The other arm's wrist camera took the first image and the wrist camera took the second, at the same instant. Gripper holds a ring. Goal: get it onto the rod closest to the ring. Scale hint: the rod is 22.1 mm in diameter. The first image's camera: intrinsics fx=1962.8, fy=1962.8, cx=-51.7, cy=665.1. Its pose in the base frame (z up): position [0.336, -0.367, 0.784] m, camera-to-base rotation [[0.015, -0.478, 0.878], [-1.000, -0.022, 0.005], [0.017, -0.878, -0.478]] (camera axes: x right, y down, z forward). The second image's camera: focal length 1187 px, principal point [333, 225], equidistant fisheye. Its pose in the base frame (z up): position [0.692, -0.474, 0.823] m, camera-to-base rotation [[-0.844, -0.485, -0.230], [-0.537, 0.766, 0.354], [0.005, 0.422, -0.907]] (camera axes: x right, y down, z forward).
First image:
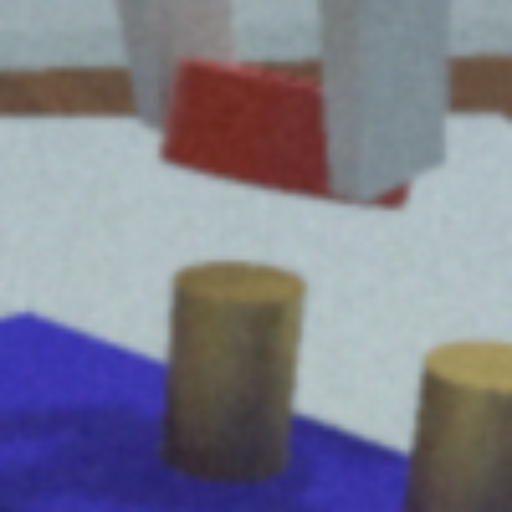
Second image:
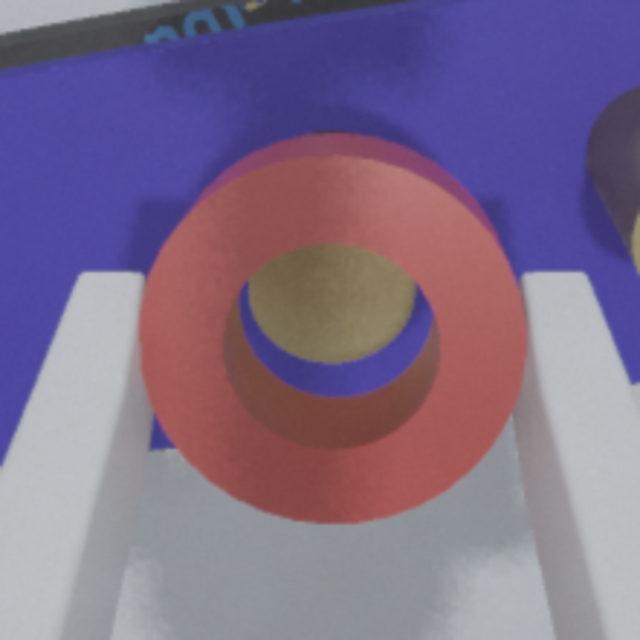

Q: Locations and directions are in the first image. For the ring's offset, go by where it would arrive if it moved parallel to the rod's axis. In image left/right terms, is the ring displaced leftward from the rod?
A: No
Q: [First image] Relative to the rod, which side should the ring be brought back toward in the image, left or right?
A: Left
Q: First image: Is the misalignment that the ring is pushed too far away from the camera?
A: Yes
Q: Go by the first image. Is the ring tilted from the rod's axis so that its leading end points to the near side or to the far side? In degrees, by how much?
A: 10° to the near side
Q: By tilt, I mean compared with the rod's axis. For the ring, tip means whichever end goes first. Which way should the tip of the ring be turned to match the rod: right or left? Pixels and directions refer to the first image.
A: Right
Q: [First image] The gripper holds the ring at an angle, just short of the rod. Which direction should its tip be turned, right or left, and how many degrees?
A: Right, 8 degrees
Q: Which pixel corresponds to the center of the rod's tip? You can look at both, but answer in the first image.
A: [239, 280]
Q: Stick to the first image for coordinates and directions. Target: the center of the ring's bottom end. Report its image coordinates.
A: [281, 182]
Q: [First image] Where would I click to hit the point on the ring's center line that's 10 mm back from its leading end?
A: [295, 119]
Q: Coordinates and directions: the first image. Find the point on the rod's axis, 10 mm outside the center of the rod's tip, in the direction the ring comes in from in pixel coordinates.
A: [244, 221]
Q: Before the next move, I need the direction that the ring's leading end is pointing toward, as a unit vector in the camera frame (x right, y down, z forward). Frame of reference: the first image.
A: [-0.18, 0.92, 0.34]
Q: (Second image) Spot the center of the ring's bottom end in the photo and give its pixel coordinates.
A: [336, 306]
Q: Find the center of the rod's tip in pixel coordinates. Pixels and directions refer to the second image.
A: [331, 292]
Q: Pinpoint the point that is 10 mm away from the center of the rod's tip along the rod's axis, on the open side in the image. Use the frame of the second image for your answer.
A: [332, 329]
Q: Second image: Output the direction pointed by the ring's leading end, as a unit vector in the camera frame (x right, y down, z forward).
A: [0.04, -0.22, 0.97]
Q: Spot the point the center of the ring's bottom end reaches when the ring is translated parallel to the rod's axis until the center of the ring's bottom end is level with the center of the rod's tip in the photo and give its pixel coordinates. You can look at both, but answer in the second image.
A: [335, 247]
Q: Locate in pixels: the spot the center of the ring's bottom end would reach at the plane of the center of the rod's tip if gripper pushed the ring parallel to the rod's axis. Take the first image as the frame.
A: [271, 275]
